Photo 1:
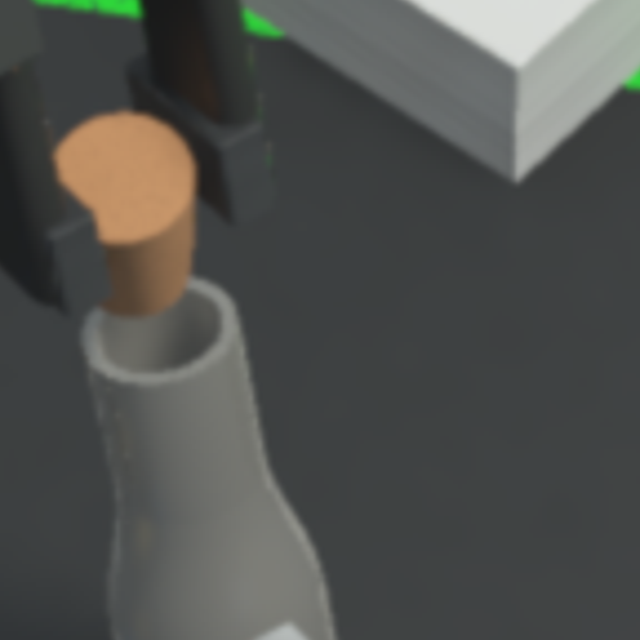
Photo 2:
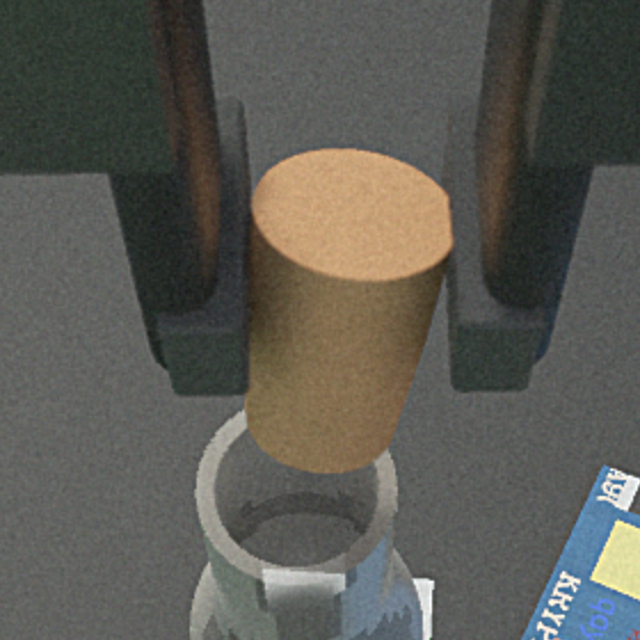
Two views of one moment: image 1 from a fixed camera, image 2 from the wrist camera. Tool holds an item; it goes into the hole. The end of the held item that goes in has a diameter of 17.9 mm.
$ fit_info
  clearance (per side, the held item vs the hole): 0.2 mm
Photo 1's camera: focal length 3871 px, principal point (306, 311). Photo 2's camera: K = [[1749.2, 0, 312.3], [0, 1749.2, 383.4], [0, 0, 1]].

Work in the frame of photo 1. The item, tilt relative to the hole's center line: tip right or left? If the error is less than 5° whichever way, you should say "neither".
neither
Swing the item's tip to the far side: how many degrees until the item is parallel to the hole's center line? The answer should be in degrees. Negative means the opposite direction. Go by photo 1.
-23
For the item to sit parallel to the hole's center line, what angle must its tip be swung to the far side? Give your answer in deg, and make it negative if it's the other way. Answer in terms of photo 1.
-23
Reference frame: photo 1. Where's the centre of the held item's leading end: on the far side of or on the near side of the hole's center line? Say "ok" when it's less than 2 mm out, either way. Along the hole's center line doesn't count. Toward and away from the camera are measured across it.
near side
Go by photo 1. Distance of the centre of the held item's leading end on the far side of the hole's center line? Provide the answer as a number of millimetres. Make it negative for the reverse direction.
-3.1
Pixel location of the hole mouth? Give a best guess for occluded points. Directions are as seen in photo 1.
(159, 329)
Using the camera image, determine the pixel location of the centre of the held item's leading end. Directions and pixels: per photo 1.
(134, 267)
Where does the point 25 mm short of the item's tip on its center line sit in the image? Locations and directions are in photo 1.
(122, 185)
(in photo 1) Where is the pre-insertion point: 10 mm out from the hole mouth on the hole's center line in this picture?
(148, 276)
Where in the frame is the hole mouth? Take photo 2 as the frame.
(296, 488)
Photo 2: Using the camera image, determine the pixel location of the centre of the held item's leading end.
(319, 417)
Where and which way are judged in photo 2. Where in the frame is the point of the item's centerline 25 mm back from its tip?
(352, 230)
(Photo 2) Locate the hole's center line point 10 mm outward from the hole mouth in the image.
(294, 455)
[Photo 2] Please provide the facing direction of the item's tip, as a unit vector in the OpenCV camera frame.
[-0.12, 0.71, 0.69]
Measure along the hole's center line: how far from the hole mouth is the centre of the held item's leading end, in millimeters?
14.9 mm
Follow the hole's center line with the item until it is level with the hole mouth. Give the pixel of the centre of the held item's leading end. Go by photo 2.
(321, 469)
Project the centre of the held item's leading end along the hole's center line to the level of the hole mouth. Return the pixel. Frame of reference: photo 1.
(151, 346)
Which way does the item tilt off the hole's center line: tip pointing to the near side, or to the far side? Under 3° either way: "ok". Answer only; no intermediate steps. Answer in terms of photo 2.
near side
